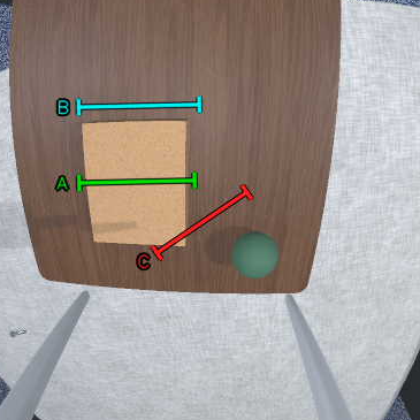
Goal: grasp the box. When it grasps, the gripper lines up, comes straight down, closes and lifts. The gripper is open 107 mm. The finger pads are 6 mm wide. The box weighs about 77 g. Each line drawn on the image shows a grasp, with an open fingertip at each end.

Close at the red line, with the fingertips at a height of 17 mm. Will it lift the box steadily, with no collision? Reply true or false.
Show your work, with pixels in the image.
Open fingertips: [156, 252] and [246, 192]
Way in: clear.
The fingers overlap it by 14 mm from their tips.
They only catch its edge, so the first finger pushes it aside.
Answer: false
